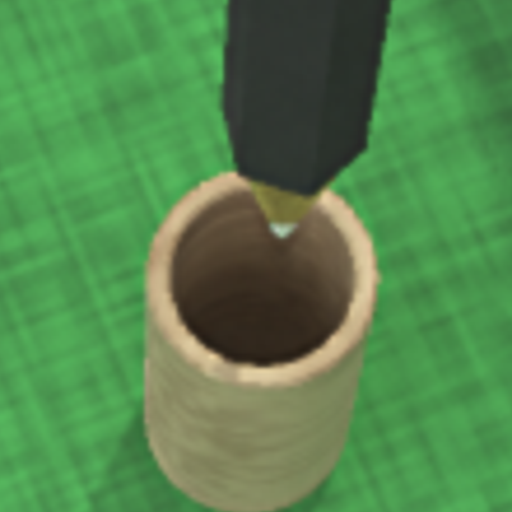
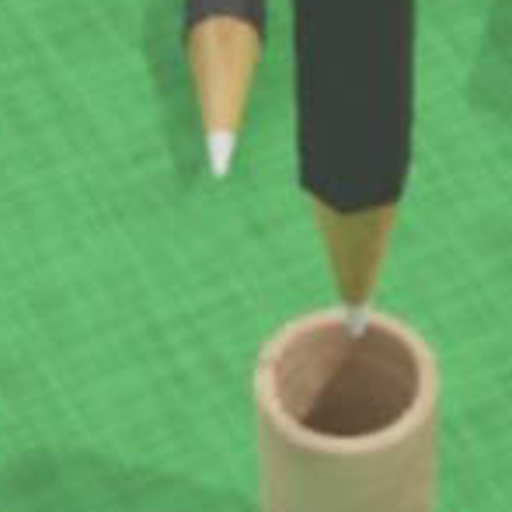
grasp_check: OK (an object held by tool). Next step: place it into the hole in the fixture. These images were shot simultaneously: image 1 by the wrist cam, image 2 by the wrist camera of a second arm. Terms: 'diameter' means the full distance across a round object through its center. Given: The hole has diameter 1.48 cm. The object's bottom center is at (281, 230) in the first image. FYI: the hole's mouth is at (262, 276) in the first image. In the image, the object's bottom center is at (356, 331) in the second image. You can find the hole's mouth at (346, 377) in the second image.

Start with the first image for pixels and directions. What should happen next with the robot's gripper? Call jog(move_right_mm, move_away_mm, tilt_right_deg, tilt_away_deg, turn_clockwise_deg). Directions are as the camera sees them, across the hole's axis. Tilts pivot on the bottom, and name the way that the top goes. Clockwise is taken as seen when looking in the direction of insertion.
jog(-1.0, -1.1, 0, 0, 0)
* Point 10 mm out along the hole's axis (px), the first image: (267, 236)
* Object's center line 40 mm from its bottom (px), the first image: (303, 39)
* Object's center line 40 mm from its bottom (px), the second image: (354, 33)
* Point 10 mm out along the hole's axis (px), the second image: (345, 314)
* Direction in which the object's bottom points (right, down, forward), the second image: [0.04, 0.58, 0.82]
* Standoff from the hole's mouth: 9 mm
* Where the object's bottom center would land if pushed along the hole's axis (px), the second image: (356, 385)
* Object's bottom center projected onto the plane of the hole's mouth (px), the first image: (277, 264)
